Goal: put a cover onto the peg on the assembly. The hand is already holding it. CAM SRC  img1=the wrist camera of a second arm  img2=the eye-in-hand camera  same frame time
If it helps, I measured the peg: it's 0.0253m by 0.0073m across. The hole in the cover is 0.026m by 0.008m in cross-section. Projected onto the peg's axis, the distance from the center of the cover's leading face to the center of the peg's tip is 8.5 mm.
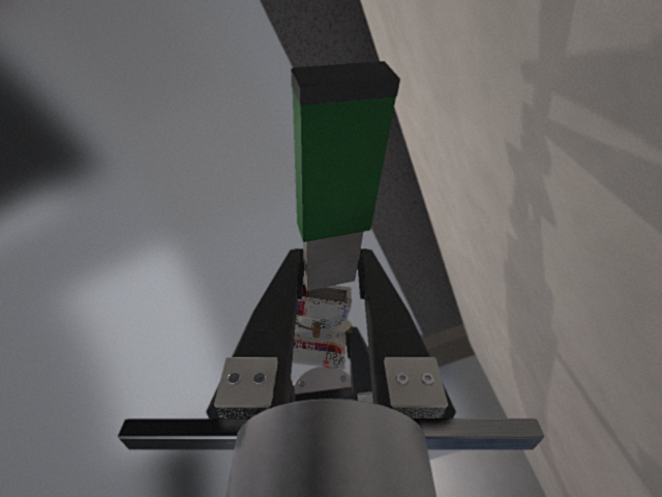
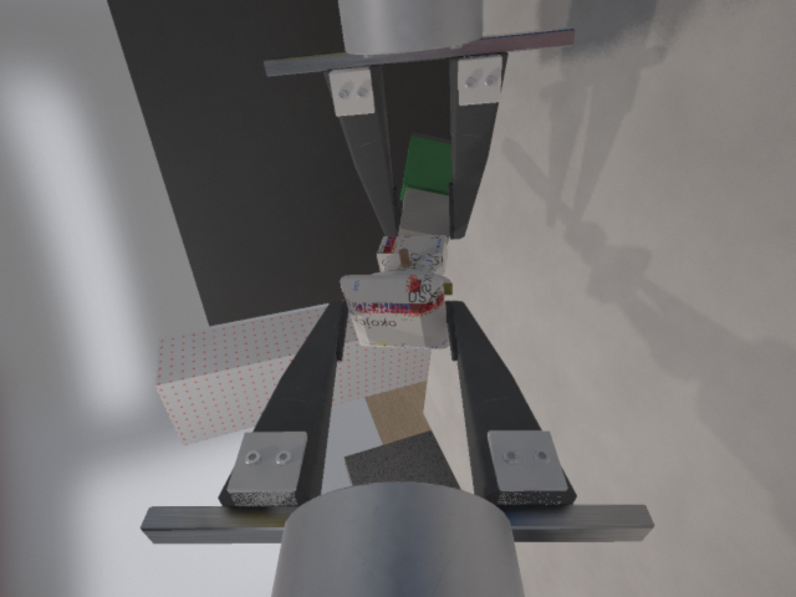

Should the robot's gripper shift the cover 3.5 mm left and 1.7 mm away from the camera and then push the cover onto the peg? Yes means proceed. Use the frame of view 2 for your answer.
No. That move goes the wrong way. Tilt the cover's rear end 5.6 deg right, pivoting on its leading end. Turn it 19.5 deg clockwise, as seen from its rear end. Shift the cover 3.5 mm right and 1.7 mm away from the camera. Then push it straight on.
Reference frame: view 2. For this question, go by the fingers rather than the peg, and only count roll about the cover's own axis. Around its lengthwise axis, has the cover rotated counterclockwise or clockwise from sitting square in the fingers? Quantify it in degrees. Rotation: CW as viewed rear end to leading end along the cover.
counterclockwise, 9.4 deg
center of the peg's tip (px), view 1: (329, 280)
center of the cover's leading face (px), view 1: (322, 292)
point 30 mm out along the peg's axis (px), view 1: (327, 310)
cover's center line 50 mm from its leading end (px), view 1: (312, 339)
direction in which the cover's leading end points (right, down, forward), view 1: [0.14, -0.68, -0.72]
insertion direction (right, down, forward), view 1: [0.05, -0.65, -0.76]
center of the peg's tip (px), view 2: (423, 239)
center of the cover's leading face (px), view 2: (415, 246)
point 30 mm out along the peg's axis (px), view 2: (419, 279)
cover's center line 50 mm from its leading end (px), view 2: (395, 318)
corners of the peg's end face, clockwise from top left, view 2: (400, 228), (449, 238), (446, 249), (397, 239)
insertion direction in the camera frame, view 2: [0.10, -0.71, 0.70]
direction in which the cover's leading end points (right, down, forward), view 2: [0.19, -0.68, 0.71]
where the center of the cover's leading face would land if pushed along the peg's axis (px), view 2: (416, 235)
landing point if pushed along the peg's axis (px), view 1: (323, 283)
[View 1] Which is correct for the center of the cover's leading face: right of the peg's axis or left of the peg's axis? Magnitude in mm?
left, 3.1 mm
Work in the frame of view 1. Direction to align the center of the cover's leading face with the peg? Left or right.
right
